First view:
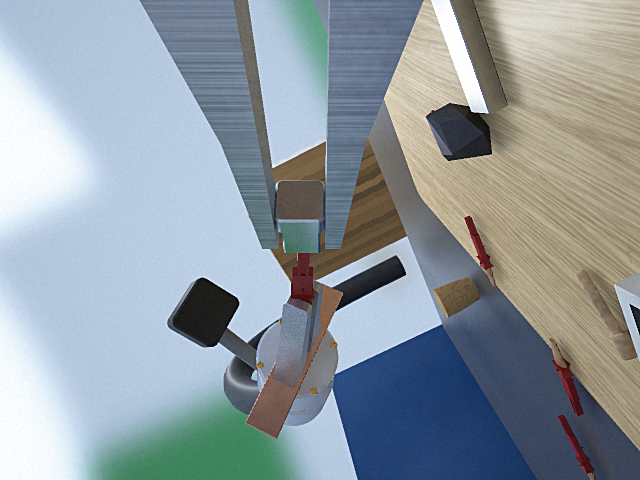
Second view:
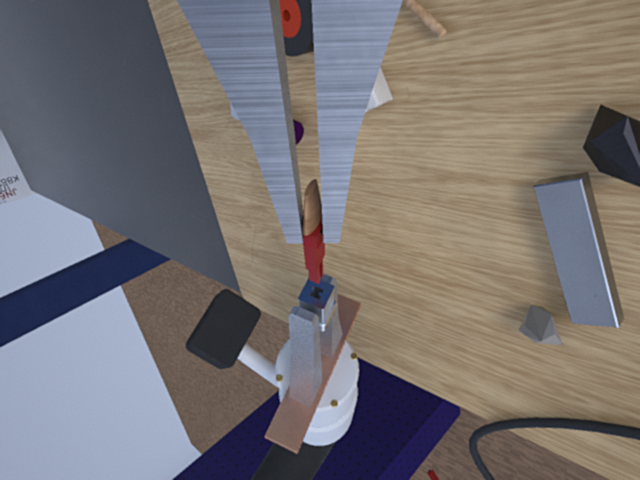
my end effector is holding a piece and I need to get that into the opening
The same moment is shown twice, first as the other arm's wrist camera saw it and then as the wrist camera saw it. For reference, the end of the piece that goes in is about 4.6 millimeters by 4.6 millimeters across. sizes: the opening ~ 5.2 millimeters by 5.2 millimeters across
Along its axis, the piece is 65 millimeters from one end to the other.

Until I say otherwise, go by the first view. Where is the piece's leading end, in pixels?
(303, 255)
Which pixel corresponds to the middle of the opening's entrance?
(302, 237)
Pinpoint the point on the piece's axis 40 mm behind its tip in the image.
(302, 292)
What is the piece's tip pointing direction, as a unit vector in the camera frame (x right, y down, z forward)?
[0.05, -0.47, -0.88]
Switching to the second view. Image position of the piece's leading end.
(316, 277)
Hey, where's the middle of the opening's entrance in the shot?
(316, 292)
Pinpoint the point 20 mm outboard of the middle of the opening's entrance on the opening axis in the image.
(315, 271)
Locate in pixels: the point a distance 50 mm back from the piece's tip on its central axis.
(312, 214)
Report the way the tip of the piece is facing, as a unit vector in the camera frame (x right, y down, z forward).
[0.02, 0.48, 0.88]
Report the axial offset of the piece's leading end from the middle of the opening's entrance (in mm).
15 mm
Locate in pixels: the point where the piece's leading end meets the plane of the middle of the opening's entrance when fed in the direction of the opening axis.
(316, 292)
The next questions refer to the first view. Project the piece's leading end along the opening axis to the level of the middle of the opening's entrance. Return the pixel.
(302, 236)
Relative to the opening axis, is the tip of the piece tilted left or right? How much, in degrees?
Right, 3 degrees
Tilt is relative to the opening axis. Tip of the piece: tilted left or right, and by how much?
Right by 3°
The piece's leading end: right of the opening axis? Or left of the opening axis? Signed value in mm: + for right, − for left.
0
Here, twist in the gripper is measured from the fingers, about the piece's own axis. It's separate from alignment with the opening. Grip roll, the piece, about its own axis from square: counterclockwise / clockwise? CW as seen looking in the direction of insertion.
Clockwise
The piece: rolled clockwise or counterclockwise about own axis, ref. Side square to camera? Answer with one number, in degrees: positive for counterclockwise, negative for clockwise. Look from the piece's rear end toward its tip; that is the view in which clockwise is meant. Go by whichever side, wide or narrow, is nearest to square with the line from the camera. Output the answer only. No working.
-2
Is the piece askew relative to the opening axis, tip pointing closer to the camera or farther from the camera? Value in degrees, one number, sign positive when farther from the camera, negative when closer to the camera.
-1
